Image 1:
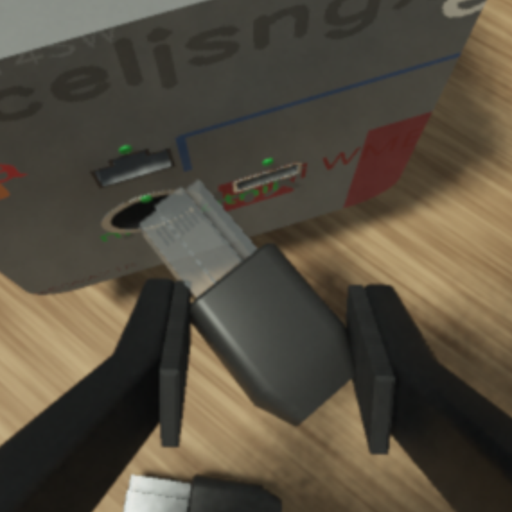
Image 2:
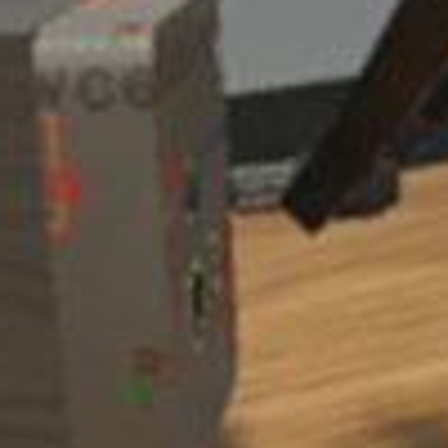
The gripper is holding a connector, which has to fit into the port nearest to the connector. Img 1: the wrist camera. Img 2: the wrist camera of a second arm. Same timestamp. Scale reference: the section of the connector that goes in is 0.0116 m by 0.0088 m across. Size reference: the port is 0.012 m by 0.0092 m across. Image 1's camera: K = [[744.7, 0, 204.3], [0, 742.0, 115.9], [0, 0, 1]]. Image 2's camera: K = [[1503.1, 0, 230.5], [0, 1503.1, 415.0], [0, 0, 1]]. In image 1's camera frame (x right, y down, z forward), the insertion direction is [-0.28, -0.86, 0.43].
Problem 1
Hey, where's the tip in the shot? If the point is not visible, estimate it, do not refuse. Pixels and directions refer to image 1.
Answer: [170, 207]
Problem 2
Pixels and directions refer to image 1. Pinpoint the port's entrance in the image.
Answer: [133, 168]
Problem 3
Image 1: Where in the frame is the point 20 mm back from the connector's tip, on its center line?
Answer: [251, 307]
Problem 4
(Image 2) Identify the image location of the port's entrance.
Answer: [191, 203]
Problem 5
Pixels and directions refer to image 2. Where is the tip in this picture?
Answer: [232, 197]
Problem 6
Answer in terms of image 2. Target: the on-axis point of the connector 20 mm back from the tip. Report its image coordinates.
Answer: [320, 188]
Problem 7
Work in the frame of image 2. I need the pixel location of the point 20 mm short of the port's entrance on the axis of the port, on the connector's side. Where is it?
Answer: [283, 202]
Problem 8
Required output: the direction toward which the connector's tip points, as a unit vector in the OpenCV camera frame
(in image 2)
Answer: [-0.97, 0.13, -0.20]
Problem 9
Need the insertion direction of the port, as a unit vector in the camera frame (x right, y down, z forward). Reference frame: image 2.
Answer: [-0.99, 0.00, 0.15]
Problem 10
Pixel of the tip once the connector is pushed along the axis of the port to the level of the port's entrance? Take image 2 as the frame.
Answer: [194, 197]
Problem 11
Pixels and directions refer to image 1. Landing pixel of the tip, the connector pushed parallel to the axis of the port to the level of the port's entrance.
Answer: [156, 161]
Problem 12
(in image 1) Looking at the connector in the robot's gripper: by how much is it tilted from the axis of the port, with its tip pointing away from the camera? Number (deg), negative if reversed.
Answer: 0
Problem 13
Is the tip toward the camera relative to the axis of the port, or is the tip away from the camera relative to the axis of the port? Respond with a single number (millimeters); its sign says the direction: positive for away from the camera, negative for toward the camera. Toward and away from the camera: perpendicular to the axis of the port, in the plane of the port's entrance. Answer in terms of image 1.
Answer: -0.4
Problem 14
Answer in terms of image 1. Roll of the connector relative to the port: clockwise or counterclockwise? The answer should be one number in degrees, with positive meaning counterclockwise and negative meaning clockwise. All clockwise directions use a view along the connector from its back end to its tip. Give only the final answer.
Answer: -2
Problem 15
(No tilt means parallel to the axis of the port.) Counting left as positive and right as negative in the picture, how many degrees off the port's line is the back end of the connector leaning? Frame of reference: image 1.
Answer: -22°
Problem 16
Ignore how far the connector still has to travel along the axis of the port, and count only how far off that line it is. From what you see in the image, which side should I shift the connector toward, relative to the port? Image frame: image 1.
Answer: The left
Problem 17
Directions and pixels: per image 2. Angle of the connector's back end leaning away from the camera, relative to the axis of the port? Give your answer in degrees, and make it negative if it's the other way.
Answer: 21
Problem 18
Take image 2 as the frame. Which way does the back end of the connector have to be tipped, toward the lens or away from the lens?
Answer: Toward the lens
